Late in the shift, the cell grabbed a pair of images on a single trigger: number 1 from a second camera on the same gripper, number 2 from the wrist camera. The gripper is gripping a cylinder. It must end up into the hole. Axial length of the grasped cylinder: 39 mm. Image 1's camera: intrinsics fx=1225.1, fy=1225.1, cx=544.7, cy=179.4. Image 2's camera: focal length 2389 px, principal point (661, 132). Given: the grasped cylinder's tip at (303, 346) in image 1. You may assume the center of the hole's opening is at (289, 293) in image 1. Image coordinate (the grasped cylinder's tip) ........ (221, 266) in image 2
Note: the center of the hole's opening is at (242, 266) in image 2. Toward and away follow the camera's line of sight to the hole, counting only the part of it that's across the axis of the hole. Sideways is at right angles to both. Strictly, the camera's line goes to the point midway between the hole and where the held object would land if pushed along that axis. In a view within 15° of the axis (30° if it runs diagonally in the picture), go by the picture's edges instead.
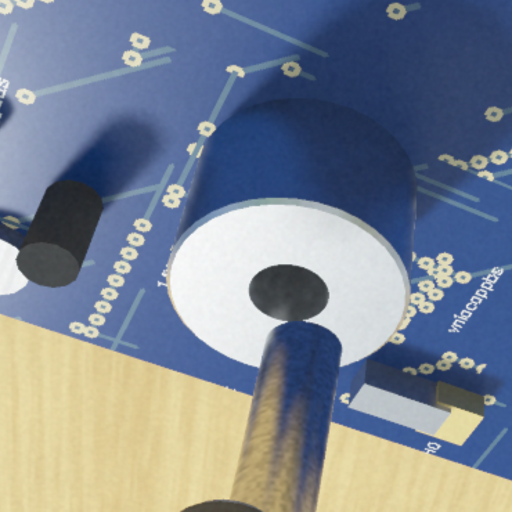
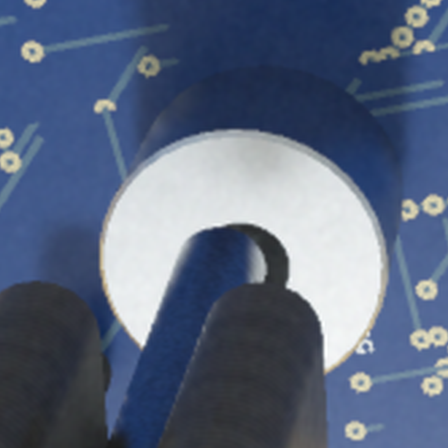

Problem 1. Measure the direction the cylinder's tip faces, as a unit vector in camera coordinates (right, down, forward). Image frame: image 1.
[0.00, -0.66, 0.75]
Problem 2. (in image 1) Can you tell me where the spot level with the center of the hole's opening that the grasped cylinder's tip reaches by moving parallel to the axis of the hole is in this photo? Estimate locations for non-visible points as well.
(316, 267)
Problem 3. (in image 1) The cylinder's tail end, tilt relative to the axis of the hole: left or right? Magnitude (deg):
Left, 1°
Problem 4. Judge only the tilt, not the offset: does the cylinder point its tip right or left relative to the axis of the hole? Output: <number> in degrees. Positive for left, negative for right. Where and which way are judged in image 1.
-1
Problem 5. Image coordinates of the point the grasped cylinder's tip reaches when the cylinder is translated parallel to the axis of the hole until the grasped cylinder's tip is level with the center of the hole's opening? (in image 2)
(241, 215)
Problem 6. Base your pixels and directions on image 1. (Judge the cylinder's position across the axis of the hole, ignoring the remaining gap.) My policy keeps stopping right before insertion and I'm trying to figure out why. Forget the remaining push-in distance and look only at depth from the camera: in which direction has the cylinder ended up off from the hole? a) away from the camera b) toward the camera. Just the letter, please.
b
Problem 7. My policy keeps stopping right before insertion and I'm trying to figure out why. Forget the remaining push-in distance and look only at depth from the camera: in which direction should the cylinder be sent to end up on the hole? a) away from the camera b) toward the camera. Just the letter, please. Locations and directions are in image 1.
a
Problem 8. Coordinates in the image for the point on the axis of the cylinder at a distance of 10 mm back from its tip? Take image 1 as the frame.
(283, 453)
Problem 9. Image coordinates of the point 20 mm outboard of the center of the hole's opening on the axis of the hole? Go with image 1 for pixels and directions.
(254, 487)
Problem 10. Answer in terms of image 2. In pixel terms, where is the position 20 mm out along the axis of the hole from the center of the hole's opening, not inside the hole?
(196, 394)
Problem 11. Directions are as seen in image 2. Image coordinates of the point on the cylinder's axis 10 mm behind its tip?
(197, 339)
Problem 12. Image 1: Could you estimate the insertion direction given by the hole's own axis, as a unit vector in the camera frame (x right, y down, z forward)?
[-0.04, -0.63, 0.78]
